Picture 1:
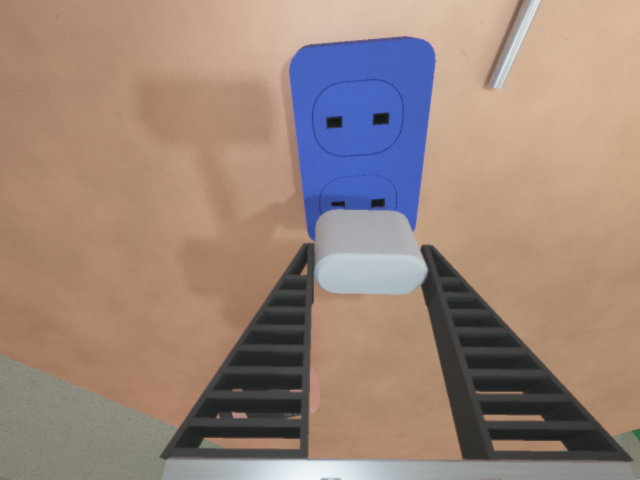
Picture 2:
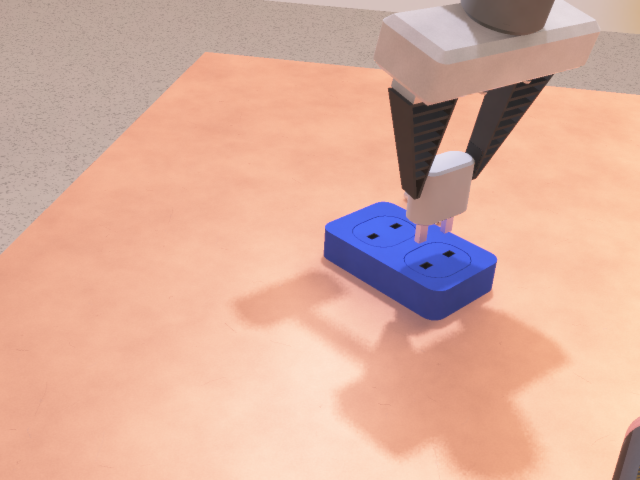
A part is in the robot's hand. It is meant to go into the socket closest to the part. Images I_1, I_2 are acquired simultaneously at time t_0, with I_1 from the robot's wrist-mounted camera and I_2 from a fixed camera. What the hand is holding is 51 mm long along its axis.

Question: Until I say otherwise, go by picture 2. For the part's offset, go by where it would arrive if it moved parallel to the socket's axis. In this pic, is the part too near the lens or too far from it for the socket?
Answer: Too far
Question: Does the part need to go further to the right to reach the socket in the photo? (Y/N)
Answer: Y
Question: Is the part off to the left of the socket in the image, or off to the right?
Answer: It's off to the left.
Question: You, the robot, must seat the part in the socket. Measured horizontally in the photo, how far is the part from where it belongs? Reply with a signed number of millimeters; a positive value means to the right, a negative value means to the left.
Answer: -5 mm
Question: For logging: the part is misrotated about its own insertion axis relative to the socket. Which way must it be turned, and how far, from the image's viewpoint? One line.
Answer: counterclockwise 5 degrees
